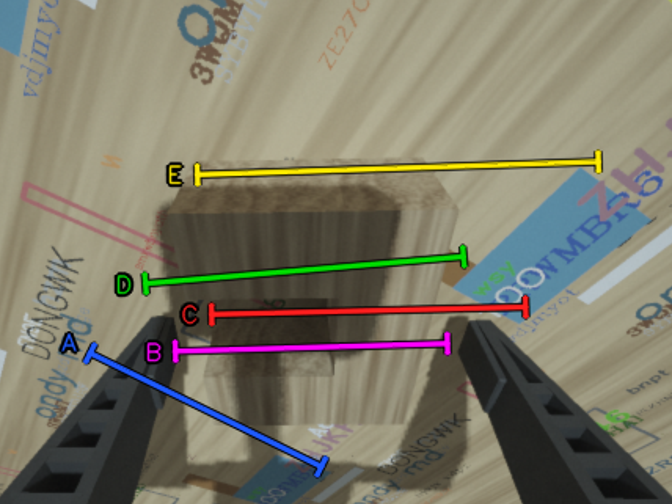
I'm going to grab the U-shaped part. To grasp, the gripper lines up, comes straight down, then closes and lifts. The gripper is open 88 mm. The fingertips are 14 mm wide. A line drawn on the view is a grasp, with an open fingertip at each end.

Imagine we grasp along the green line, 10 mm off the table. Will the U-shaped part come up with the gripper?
Yes.
